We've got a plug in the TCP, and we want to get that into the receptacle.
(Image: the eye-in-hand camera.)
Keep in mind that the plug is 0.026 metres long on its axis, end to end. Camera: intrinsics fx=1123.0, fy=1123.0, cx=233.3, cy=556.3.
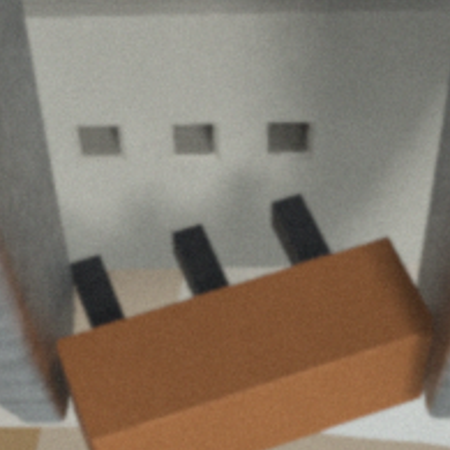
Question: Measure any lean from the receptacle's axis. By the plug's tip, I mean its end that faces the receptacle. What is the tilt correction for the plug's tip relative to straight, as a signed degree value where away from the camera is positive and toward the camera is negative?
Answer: -2°
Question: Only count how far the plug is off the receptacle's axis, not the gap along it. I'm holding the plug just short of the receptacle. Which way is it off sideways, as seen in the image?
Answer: Left.
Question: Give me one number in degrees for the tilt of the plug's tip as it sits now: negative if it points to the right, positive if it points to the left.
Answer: +20°
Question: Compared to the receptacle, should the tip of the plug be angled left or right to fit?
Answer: Right.
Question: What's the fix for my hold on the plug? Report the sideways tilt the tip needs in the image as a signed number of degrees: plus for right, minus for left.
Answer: 20°
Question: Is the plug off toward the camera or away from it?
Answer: toward
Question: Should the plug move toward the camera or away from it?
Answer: away
